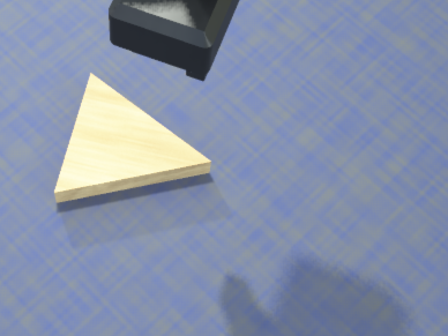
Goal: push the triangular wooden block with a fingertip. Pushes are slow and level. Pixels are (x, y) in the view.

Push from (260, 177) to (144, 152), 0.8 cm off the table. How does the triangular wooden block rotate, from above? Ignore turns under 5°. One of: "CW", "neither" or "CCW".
neither
